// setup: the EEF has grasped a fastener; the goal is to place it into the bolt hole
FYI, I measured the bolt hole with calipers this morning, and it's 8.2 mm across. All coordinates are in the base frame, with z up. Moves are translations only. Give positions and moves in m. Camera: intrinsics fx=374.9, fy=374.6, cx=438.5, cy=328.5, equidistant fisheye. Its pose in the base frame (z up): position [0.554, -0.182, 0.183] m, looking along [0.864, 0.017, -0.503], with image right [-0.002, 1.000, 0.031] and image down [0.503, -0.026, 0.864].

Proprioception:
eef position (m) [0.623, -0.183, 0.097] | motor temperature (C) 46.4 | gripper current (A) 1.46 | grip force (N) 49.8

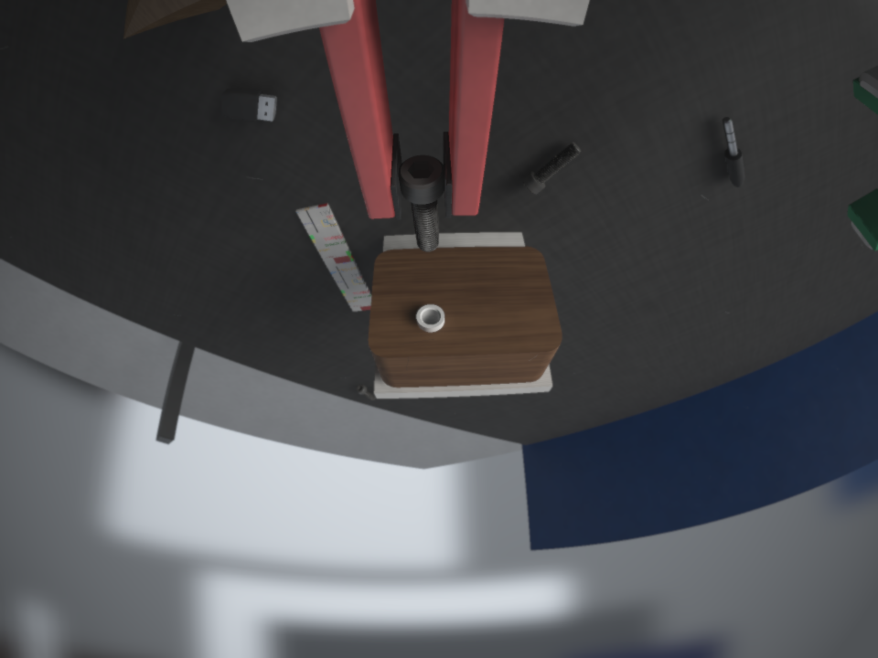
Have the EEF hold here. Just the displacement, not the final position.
[0.000, 0.000, 0.000]
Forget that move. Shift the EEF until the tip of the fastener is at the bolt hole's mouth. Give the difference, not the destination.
[0.048, 0.000, 0.000]
